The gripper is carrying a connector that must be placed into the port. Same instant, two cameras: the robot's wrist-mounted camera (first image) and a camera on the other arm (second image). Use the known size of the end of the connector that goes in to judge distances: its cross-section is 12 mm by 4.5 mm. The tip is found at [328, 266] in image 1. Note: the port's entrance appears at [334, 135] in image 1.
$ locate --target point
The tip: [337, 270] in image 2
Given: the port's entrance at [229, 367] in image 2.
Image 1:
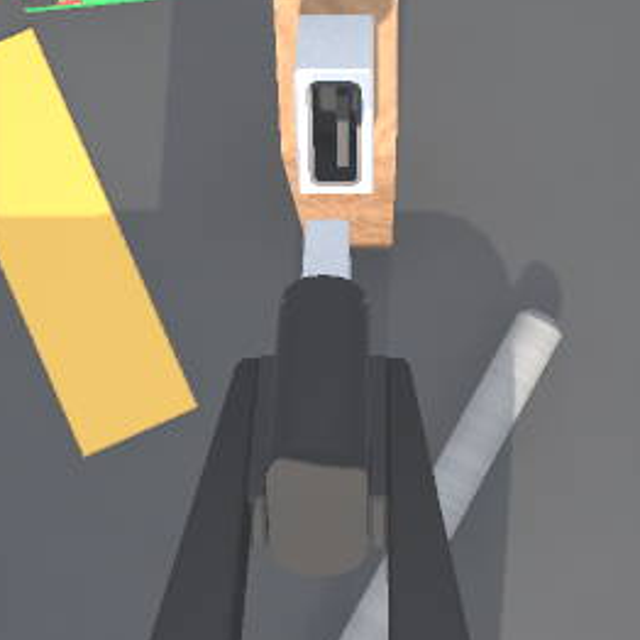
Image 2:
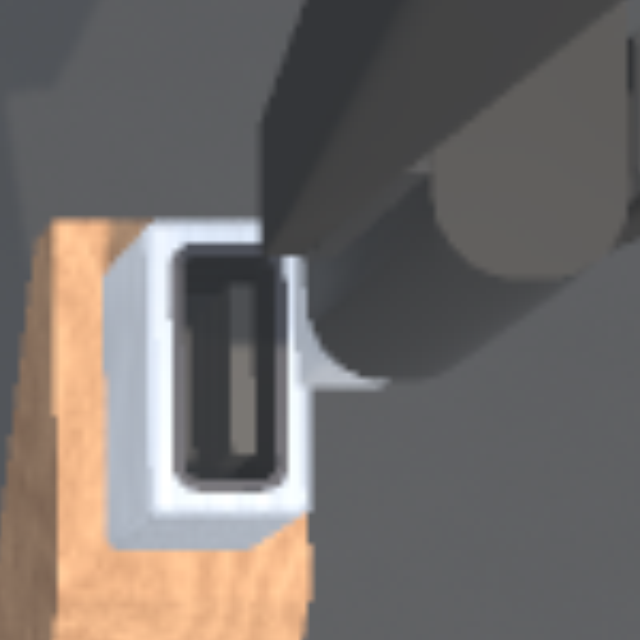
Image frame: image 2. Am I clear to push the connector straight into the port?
Yes. It's lined up and straight, so guide it straight in.
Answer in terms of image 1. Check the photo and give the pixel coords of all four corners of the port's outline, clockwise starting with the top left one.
[311, 86], [356, 86], [357, 181], [314, 181]
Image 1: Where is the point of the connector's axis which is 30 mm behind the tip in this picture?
[320, 459]
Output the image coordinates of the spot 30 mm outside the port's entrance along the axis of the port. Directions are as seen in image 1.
[328, 282]
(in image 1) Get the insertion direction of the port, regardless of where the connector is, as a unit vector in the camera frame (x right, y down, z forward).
[0.00, -0.66, 0.75]
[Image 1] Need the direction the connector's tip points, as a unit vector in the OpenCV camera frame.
[0.00, -0.66, 0.75]
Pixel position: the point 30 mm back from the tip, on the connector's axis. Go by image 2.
[487, 139]
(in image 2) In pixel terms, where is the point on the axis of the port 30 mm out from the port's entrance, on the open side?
[349, 263]
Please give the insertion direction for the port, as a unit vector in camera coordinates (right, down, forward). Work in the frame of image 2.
[-0.06, 0.01, 1.00]
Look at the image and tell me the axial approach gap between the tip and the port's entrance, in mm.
27 mm
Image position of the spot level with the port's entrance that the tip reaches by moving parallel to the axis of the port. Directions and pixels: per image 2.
[229, 364]
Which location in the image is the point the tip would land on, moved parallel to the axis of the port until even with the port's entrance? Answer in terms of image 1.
[334, 134]
